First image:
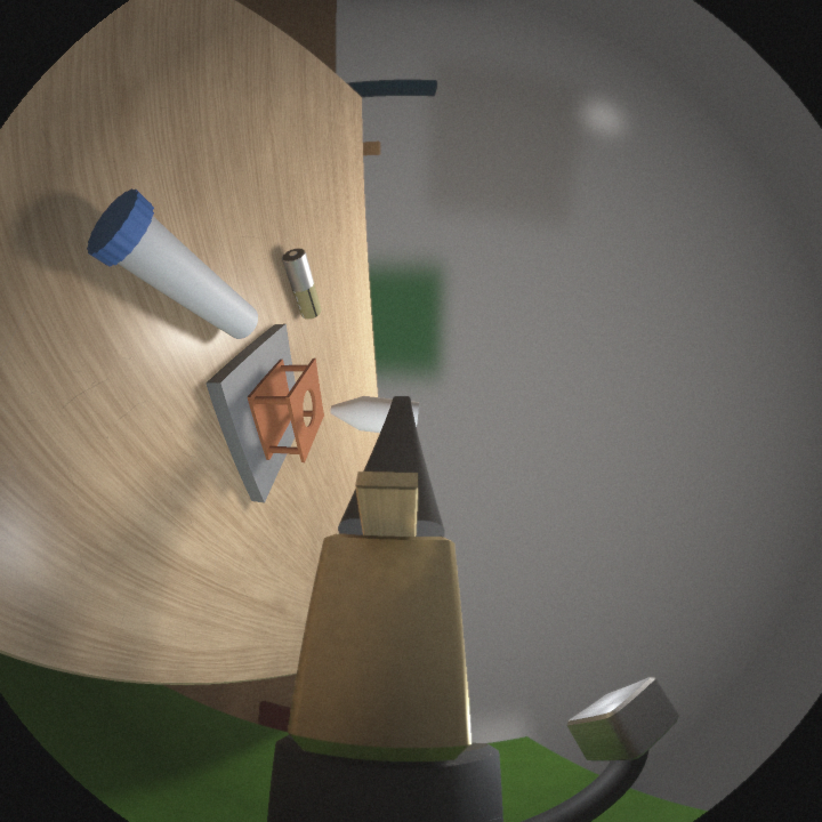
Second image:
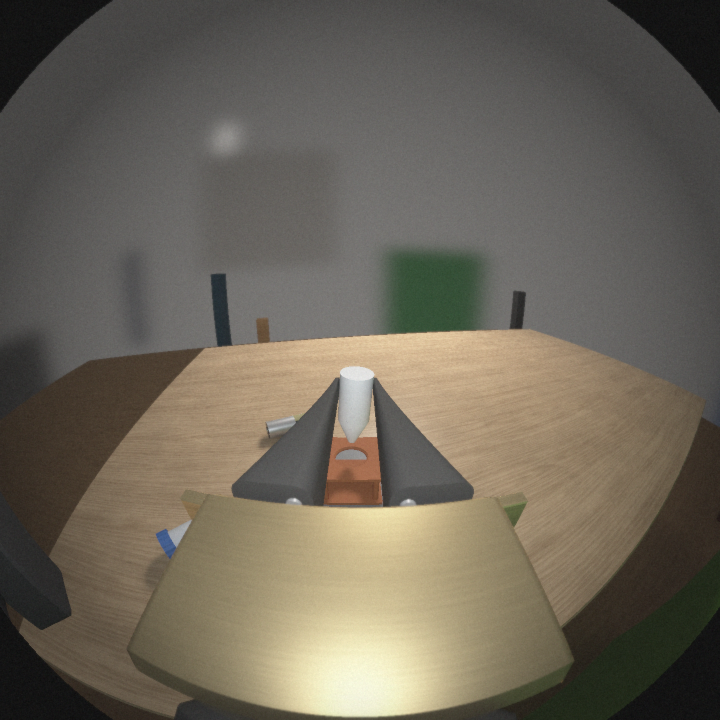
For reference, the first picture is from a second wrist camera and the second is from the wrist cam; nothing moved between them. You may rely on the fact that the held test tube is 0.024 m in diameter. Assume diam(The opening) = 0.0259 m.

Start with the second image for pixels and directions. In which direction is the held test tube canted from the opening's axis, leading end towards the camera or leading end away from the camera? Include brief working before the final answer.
Leading end at [351, 440]
50 mm back along its center line: [356, 385]
If it were straight, that would be at [350, 383]
The difference has a component of 1.5 px towards the camera
At about 0.56 px/mm, that's 1.5 / 0.56 = 2.7 mm
Its rear end leans asin(2.7 / 50) = 3° that way, so its leading end points away from the camera
Answer: Away
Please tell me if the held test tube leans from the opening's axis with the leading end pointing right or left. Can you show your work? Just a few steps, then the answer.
Leading end at [351, 440]
50 mm back along its center line: [356, 385]
If it were straight, that would be at [350, 383]
The difference has a component of 5.3 px right
At about 1.4 px/mm, that's 5.3 / 1.4 = 3.8 mm
Its rear end leans asin(3.8 / 50) = 4° that way, so its leading end points left
Answer: Left
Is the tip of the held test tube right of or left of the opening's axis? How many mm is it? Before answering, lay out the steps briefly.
Leading end at [351, 440], opening at [351, 456]
Gap along the axis ≈ 15.9 mm
Pushed straight in, it lands at [352, 456]
Its miss has a component of 1.0 px right
Scale that way ≈ 1.21 px/mm
Offset = 1.0 / 1.21 = 0.8 mm
Answer: Right, 0.8 mm
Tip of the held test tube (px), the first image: [331, 409]
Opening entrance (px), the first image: [309, 408]
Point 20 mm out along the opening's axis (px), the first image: [337, 409]
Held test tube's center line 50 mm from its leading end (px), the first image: [403, 418]
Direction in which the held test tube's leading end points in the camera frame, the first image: [-0.99, -0.11, 0.01]
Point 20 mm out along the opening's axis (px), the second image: [350, 436]
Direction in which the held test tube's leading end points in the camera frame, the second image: [-0.08, 0.93, 0.36]
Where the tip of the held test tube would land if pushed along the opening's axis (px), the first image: [310, 409]
